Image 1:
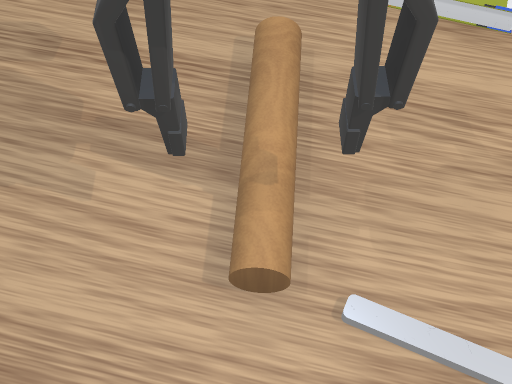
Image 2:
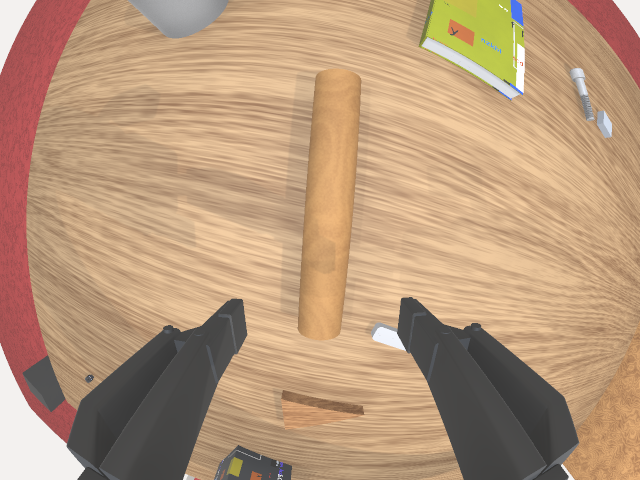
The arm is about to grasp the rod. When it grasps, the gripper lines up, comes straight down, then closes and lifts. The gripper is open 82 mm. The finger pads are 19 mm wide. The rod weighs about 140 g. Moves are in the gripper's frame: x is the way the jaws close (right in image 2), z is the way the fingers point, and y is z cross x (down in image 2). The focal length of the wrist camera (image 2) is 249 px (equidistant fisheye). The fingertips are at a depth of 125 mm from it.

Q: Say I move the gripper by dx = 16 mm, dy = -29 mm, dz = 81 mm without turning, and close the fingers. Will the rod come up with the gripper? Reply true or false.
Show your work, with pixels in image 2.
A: Open fingertips: [290, 239] and [390, 238]
Their height above the table: 13 mm
Way in: clear.
The fingers overlap it by 24 mm from their tips.
Width at the pads: 37 mm
Once gripped, the pads press on it head-on.
Weight: about 140 g
Center of mass: [329, 205], 27 mm horizontally from the middle of where it's gripped
The pads can hold that.
Answer: true

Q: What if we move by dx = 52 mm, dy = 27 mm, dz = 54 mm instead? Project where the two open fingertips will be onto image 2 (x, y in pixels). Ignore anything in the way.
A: [337, 318] and [436, 312]

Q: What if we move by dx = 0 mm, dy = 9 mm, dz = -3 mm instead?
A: [246, 334] and [398, 333]

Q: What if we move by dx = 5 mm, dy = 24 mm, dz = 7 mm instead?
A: [260, 348] and [398, 346]
